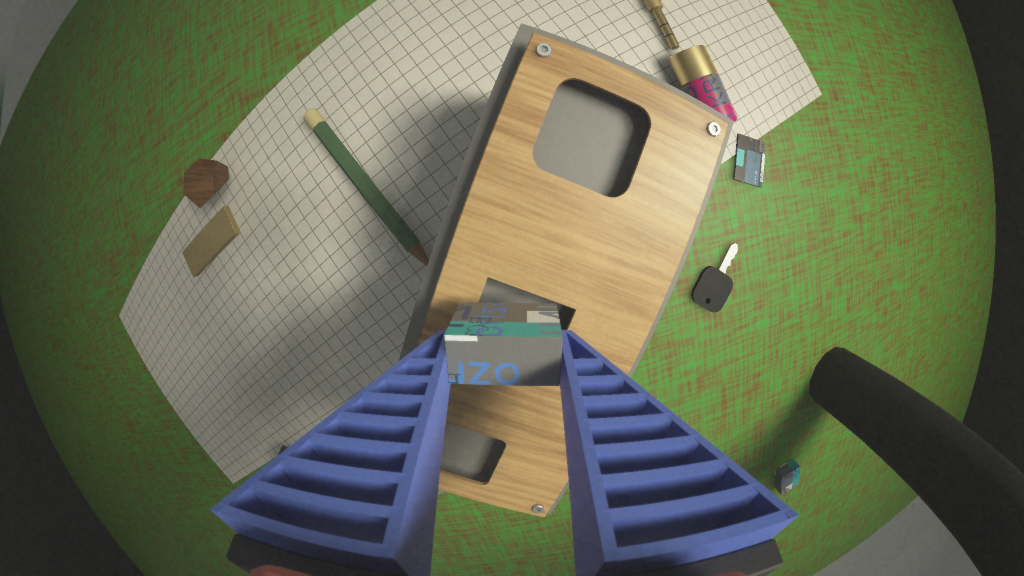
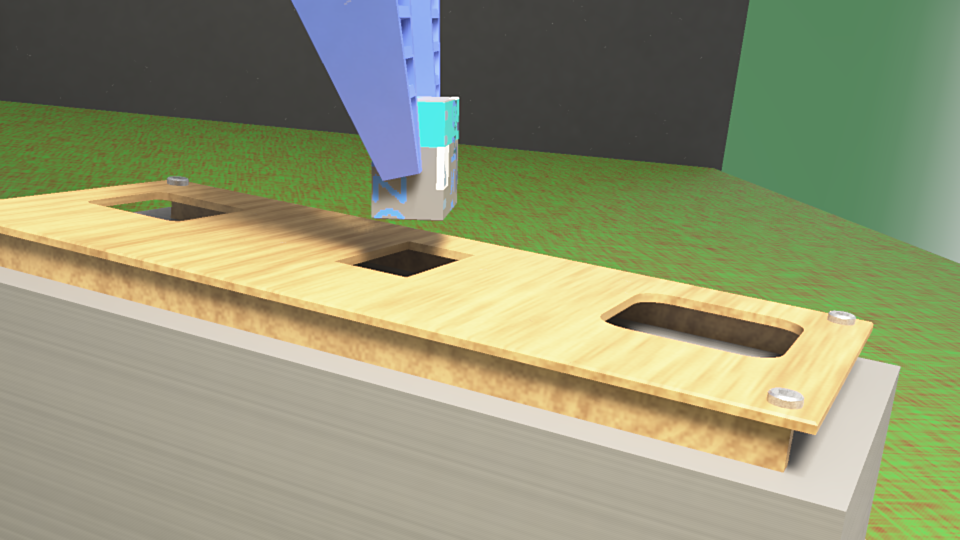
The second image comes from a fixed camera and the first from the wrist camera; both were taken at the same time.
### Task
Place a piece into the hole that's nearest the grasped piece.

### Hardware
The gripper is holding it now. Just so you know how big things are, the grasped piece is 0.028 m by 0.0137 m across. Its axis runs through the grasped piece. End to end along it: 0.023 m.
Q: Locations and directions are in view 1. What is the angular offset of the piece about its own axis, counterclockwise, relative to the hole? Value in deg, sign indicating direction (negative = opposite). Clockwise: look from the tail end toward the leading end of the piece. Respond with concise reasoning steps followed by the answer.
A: Across its leading end, its midline runs from [461, 323] to [555, 324]
Matched to the hole, that would run from [463, 308] to [551, 339]
So it's rolled about 21° counterclockwise
Answer: 21
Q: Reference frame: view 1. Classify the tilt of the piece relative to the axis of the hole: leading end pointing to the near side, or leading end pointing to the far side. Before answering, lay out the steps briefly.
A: Leading end at [507, 324]
20 mm back along its center line: [503, 357]
If it were straight, that would be at [506, 350]
The difference has a component of 6.9 px to the far side
At about 3.71 px/mm, that's 6.9 / 3.71 = 1.9 mm
Its tail end leans asin(1.9 / 20) = 5° that way, so its leading end points to the near side
Answer: Near side
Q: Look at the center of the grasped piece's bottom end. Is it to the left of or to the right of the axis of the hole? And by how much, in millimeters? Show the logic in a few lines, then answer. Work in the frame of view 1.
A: Leading end at [507, 324], hole at [523, 316]
Gap along the axis ≈ 8.9 mm
Pushed straight in, it lands at [508, 315]
Its miss has a component of 15.4 px left
Scale that way ≈ 3.13 px/mm
Offset = 15.4 / 3.13 = 4.9 mm
Answer: Left, 4.9 mm
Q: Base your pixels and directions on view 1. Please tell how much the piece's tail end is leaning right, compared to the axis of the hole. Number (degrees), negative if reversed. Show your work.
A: Leading end at [507, 324]
20 mm back along its center line: [503, 357]
If it were straight, that would be at [506, 350]
The difference has a component of 3.0 px left
At about 4.06 px/mm, that's 3.0 / 4.06 = 0.7 mm
Its tail end leans asin(0.7 / 20) = 2° that way, so its leading end points right
Answer: -2
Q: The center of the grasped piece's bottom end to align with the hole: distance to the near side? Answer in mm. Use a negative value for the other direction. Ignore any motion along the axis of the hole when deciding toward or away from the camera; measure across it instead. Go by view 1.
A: -0.2
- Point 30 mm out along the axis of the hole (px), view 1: [526, 352]
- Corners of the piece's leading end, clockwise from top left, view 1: [460, 302], [556, 303], [554, 345], [462, 343]
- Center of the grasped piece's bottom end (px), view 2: [416, 210]
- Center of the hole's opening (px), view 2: [407, 258]
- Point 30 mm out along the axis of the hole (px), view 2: [423, 108]
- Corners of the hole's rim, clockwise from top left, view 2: [333, 261], [409, 241], [475, 255], [406, 277]
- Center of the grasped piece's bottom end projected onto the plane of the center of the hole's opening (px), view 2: [412, 253]
